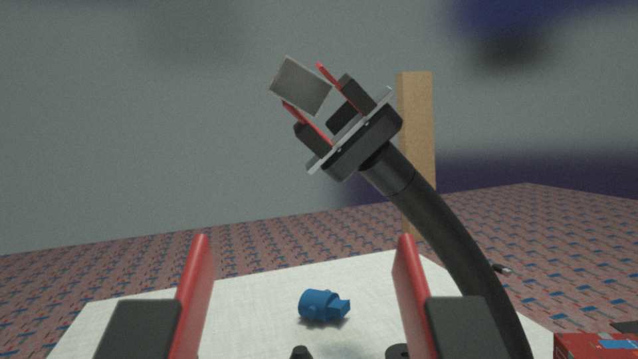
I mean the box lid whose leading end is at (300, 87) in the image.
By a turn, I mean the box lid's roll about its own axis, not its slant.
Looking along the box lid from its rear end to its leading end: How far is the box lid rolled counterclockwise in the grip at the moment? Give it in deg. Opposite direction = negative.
-14

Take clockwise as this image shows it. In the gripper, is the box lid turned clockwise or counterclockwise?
counterclockwise
